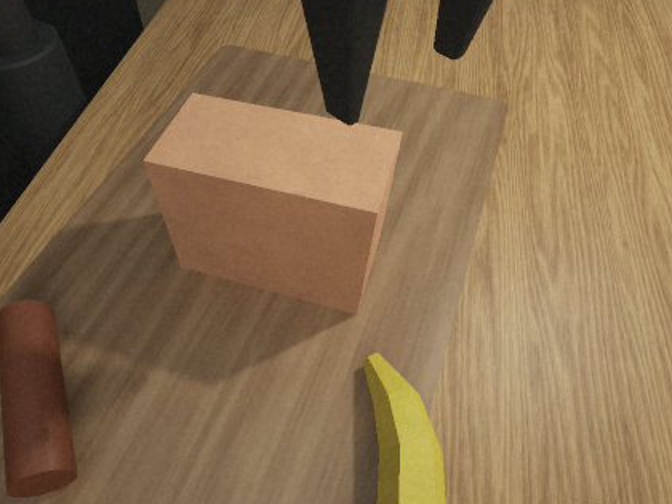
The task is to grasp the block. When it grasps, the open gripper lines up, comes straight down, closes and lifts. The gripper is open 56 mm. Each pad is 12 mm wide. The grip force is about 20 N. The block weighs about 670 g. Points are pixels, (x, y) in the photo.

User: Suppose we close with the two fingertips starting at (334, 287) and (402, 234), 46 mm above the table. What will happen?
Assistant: It slips out as the fingers close.
